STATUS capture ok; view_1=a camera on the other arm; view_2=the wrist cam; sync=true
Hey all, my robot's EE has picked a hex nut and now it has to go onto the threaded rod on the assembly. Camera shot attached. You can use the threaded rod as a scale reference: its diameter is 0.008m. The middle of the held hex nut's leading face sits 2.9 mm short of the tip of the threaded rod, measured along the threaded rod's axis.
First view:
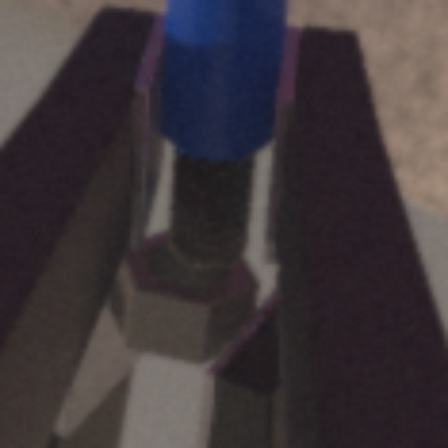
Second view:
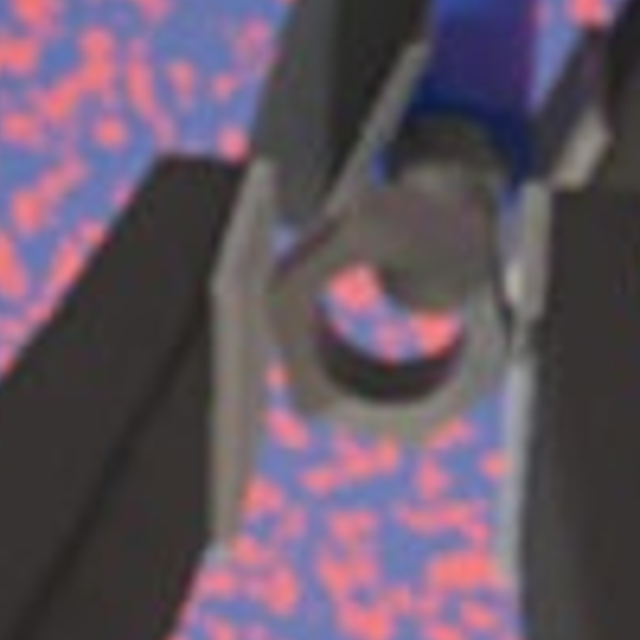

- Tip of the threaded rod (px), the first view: x=207, y=245
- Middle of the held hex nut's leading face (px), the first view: x=188, y=263
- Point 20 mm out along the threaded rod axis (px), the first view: x=194, y=401
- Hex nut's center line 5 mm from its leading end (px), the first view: x=181, y=307
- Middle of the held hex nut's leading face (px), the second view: x=397, y=289
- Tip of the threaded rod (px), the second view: x=432, y=267
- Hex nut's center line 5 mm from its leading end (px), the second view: x=390, y=323
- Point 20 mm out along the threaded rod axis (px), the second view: x=405, y=463
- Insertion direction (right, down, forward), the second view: [0.04, -0.49, 0.87]
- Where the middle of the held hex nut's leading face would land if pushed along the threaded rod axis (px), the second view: x=401, y=263
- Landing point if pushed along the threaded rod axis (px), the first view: x=190, y=239
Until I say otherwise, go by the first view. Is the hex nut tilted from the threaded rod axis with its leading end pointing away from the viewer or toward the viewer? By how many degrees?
8° away
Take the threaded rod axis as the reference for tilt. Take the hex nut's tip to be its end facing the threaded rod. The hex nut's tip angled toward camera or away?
away
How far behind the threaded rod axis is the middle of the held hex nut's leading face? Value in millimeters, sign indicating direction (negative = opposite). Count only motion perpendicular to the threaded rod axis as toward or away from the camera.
+0.8
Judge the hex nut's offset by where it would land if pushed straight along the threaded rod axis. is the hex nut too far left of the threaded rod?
yes
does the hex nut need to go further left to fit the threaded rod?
no
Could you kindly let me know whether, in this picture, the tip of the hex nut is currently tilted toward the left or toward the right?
The tip is tilted toward the right.
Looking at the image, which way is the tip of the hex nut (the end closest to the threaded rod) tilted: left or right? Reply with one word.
right
